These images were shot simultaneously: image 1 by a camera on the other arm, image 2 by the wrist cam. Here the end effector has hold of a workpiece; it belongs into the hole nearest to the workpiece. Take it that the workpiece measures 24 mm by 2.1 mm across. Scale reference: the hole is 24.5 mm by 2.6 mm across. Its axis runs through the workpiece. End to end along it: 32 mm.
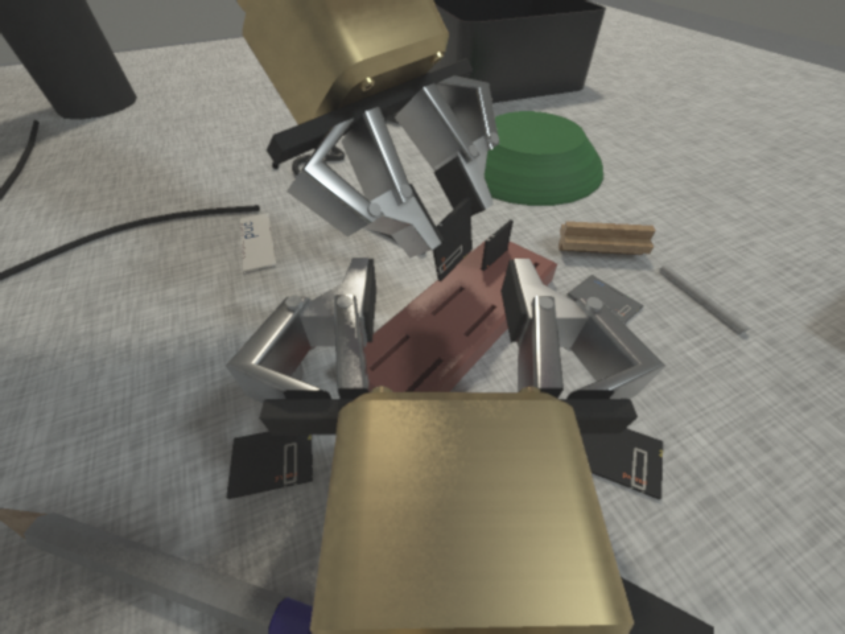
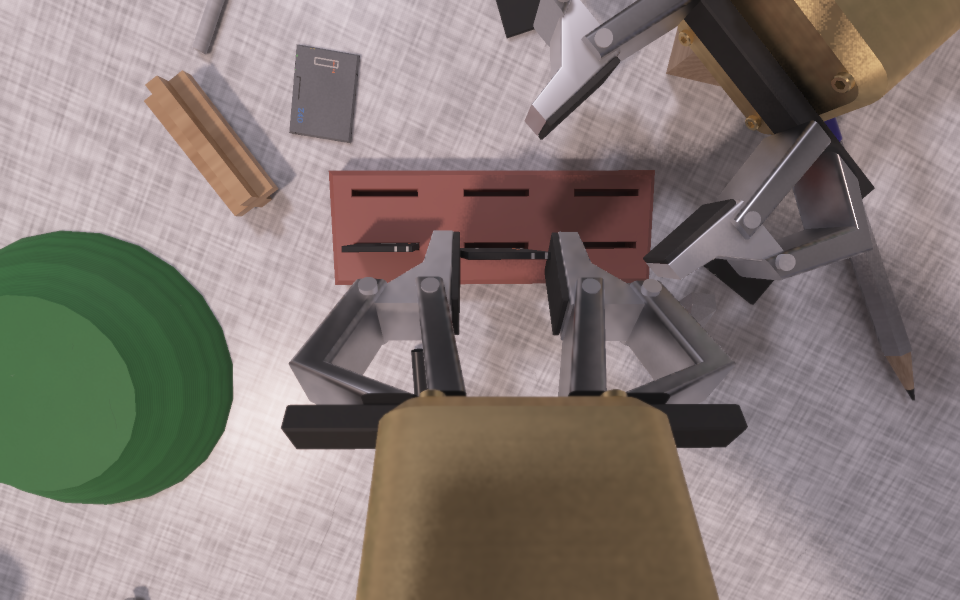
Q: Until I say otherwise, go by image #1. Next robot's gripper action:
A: Swing the workpiece's tail end 7° to the right and 10° further from the camera, pivoting on its leading end. Shift the workpiece 2.5 mm to the left and 5.0 mm nearer to the camera. Then slide it straight in.
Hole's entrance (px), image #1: (448, 300)
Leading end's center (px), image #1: (455, 264)
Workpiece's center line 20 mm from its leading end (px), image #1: (452, 235)
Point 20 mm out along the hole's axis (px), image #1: (449, 270)
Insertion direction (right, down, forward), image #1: [0.01, 0.65, 0.76]
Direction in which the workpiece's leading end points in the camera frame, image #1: [0.14, 0.51, 0.85]
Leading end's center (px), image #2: (483, 251)
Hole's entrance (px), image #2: (496, 246)
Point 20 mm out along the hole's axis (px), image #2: (499, 248)
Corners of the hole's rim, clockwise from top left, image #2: (464, 242), (528, 242), (528, 249), (464, 249)
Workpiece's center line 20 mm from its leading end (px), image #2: (499, 253)
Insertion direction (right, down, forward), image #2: [-0.03, -0.16, 0.99]
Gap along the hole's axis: 19.3 mm
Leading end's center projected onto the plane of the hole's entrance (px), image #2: (482, 248)
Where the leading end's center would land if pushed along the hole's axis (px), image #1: (453, 293)

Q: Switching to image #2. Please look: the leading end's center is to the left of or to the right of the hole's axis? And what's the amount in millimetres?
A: Left, 5.6 mm

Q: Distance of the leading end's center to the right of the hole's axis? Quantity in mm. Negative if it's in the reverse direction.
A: -5.6

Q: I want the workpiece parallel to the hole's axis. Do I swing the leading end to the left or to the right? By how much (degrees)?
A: Right, 12°

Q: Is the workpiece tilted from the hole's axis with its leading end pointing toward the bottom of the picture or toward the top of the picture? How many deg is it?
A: Down, 1°
